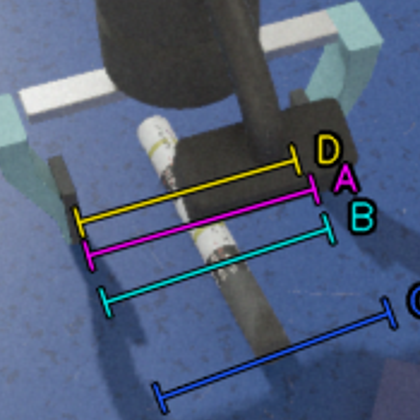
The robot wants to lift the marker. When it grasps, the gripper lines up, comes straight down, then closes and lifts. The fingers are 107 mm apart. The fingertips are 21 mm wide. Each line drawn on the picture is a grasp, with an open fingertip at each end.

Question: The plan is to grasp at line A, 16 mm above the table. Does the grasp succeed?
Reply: No
